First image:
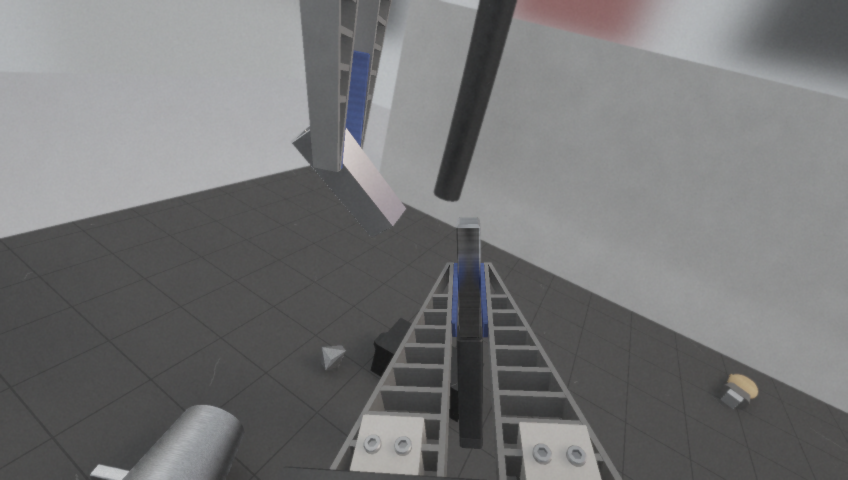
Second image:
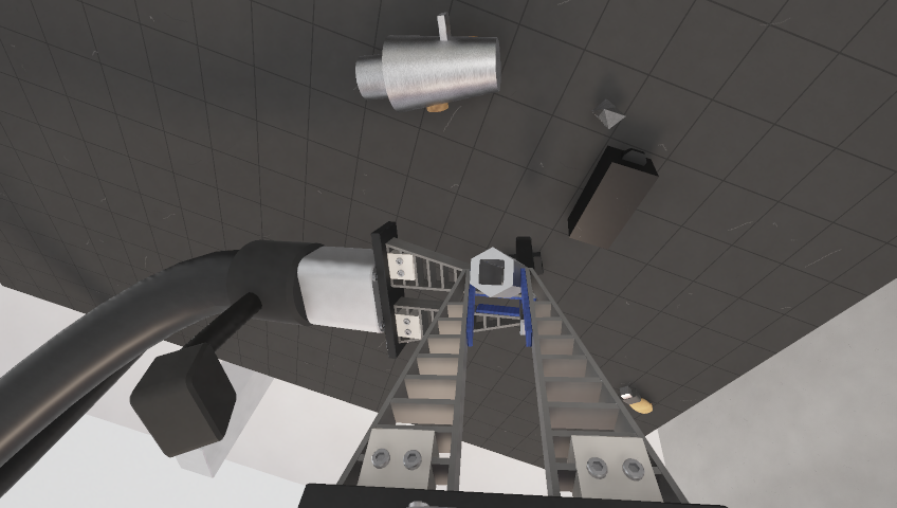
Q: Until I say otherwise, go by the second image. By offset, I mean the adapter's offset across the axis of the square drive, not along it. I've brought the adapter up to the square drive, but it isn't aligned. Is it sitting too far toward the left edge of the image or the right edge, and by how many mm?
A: The left edge, 7.9 mm
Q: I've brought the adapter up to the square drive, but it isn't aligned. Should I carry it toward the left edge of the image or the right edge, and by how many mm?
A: The right edge, 7.9 mm
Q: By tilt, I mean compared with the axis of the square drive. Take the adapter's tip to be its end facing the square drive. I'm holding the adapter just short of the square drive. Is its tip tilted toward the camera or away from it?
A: Away from the camera.
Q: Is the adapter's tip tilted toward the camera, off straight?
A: No.
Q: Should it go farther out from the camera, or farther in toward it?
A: Farther out from the camera, 32.1 mm.
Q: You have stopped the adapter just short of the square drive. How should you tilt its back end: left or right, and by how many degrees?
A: Right, 9°
